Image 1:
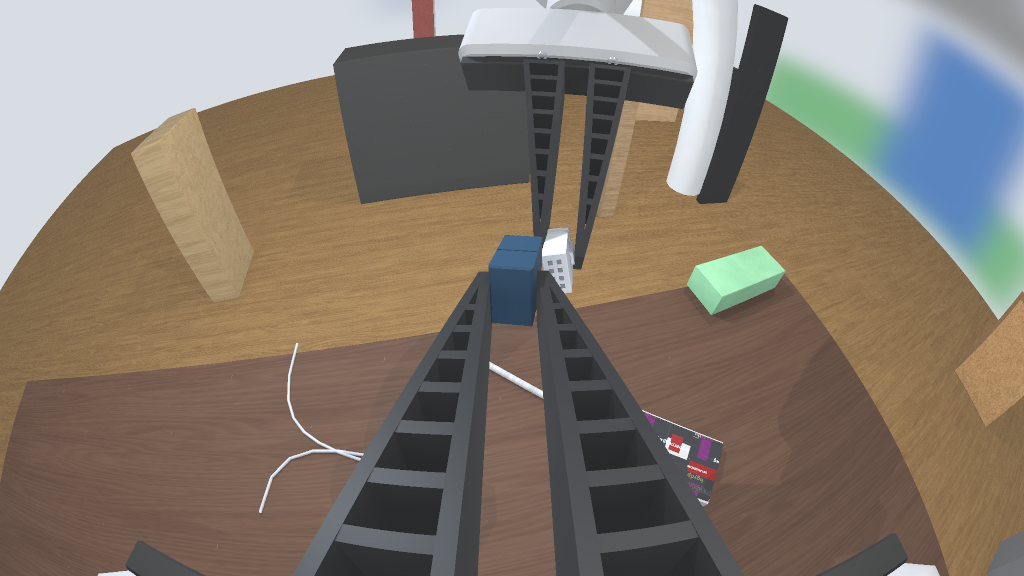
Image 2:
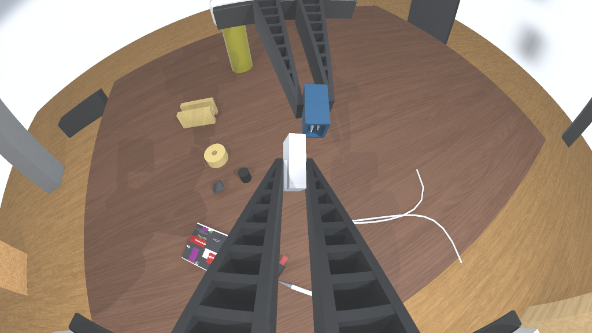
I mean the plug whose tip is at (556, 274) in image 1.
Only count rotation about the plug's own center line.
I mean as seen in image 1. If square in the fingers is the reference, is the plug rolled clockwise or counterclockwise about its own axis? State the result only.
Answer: Counterclockwise
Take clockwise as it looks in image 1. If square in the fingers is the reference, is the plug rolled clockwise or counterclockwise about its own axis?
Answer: Counterclockwise
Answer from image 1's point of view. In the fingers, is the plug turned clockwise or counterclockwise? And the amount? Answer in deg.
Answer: Counterclockwise, 14 deg
